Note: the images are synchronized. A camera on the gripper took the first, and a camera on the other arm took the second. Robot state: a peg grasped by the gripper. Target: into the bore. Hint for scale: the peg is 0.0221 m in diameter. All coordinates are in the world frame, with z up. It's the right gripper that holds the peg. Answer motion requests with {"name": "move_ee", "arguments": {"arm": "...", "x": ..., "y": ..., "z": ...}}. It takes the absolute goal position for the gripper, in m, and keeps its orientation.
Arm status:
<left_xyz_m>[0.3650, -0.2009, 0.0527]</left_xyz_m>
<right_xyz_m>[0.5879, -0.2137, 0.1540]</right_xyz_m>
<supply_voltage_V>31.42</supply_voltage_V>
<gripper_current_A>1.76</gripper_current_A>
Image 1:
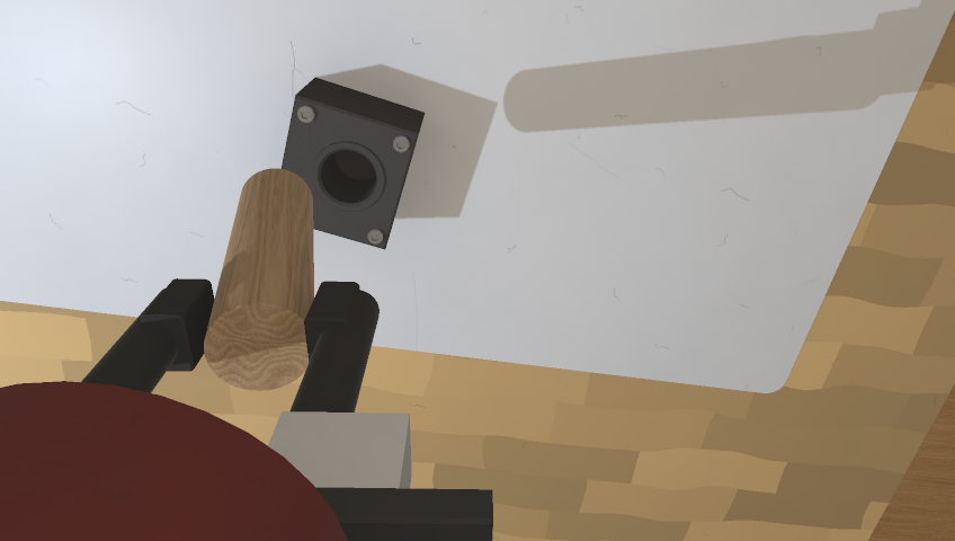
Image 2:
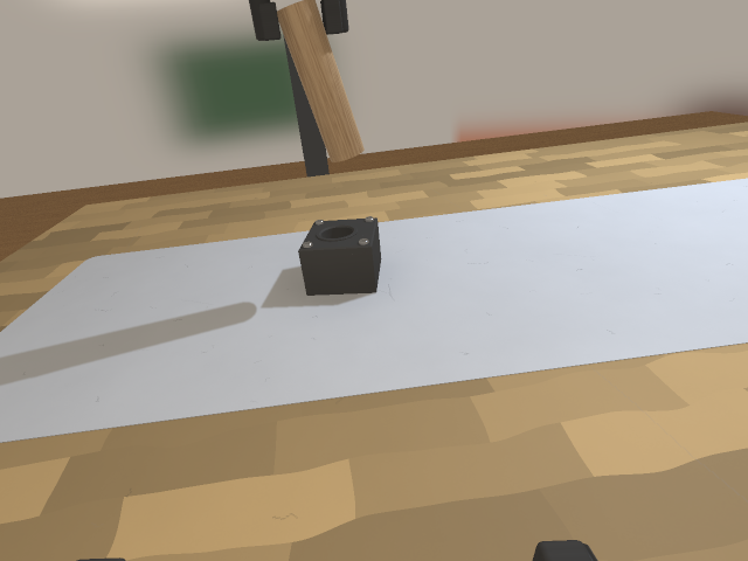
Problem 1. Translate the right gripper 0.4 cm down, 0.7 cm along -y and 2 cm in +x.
{"name": "move_ee", "arguments": {"arm": "right", "x": 0.6079, "y": -0.2207, "z": 0.1500}}
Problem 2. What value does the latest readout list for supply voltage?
31.42 V
